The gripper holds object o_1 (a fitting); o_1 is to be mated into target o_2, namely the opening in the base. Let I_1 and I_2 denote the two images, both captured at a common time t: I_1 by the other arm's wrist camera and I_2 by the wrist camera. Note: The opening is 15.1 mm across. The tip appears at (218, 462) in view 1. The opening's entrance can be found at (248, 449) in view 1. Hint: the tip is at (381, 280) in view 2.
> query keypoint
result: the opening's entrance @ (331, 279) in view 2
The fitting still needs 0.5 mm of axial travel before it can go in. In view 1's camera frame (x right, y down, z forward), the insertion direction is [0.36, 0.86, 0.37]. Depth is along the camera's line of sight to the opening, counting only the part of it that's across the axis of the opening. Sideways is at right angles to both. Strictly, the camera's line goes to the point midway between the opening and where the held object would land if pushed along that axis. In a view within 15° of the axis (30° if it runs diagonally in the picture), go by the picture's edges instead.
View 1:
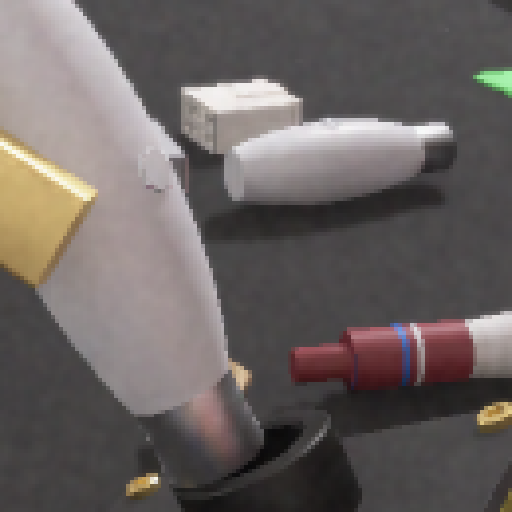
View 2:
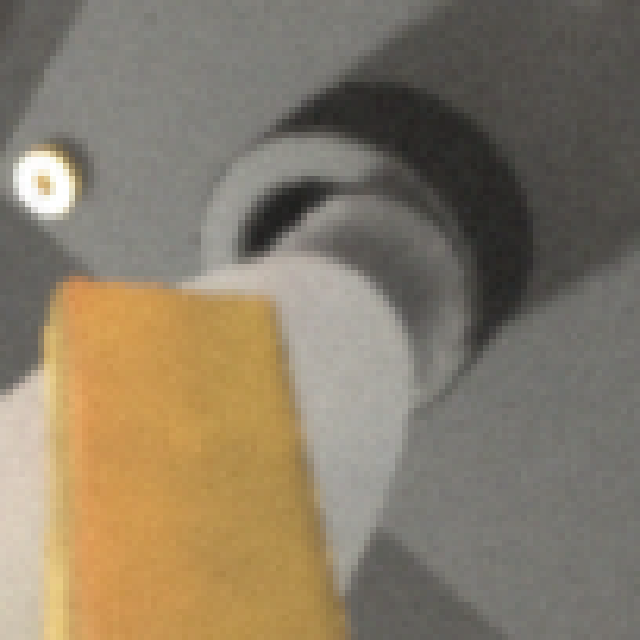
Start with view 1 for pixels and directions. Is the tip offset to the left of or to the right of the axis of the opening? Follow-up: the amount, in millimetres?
4.5 mm left

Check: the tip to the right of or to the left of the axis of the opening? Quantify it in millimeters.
4.5 mm left
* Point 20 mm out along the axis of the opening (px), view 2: (204, 402)
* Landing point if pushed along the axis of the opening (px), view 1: (219, 465)
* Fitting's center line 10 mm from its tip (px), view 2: (326, 340)
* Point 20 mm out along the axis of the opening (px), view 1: (186, 317)
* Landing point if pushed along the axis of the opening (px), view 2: (384, 278)

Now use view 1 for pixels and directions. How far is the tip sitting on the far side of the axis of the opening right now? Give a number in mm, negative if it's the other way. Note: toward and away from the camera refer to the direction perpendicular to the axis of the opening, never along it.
-0.5

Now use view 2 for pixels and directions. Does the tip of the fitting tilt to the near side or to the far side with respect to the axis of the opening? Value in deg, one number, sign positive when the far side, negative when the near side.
+0.4

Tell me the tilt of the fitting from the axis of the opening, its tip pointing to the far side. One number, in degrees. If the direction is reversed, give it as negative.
+0.4
